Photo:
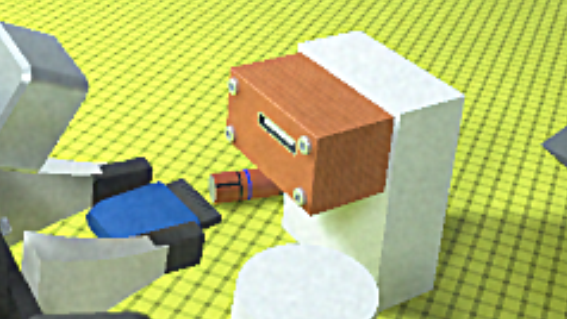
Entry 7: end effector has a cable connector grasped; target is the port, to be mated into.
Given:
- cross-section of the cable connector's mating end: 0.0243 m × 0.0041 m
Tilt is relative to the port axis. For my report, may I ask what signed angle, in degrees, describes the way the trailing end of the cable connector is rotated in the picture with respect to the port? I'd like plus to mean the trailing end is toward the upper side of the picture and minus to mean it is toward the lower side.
-3.3°

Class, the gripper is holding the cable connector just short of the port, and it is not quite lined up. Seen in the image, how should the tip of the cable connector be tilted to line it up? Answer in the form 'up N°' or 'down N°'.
down 3.3°
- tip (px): (201, 200)
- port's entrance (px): (276, 132)
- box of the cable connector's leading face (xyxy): [182, 176, 222, 224]
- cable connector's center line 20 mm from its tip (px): (152, 218)
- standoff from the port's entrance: 0.0358 m
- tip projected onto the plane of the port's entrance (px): (286, 174)
